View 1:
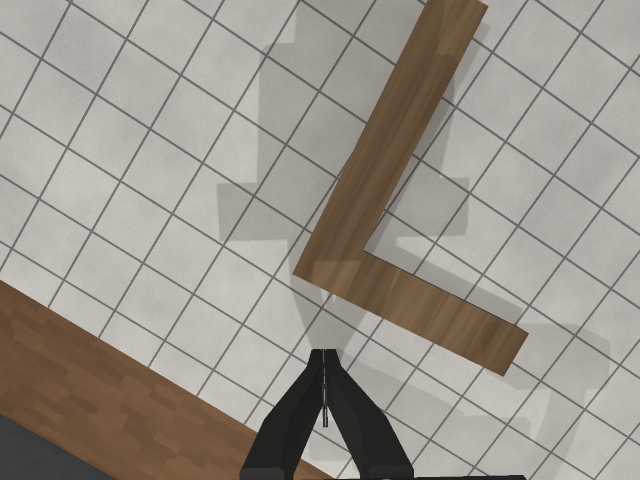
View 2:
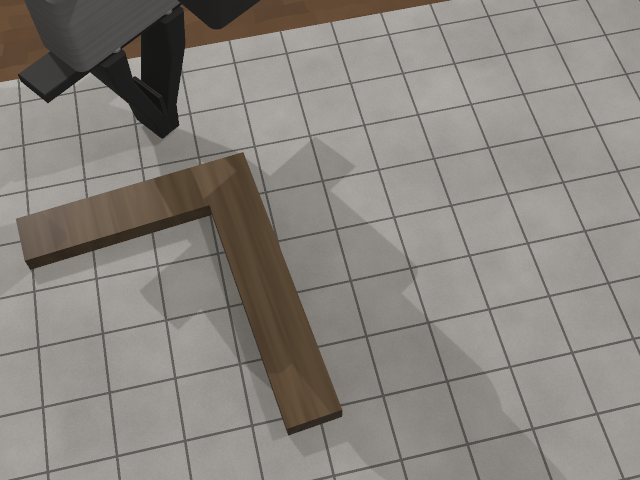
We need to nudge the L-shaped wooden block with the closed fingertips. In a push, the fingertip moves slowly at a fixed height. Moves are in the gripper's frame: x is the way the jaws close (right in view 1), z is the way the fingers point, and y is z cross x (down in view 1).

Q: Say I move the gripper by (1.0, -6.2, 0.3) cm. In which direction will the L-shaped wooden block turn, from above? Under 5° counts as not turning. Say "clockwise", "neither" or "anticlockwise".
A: clockwise
